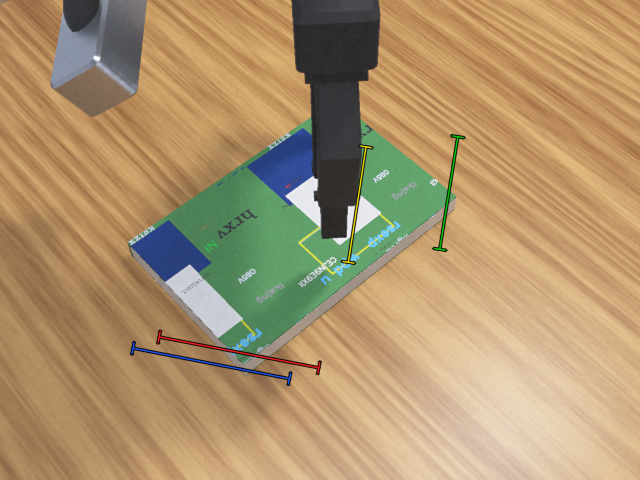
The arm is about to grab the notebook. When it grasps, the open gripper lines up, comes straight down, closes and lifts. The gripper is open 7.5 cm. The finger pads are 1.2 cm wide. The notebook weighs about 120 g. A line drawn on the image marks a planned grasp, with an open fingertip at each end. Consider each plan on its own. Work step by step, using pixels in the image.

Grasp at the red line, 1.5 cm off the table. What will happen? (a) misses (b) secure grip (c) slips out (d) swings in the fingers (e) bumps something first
Open fingertips: (159, 337) and (318, 367)
Way in: clear.
Between the pads: nothing. They close 0.3 cm short of it.
Answer: a

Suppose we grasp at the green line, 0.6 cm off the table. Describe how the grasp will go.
Open fingertips: (439, 249) and (457, 136)
Way in: clear.
The fingers overlap it by 0.6 cm from their tips.
They meet a corner or a slope.
That's too steep for friction to hold.
Answer: It slips out as the fingers close.
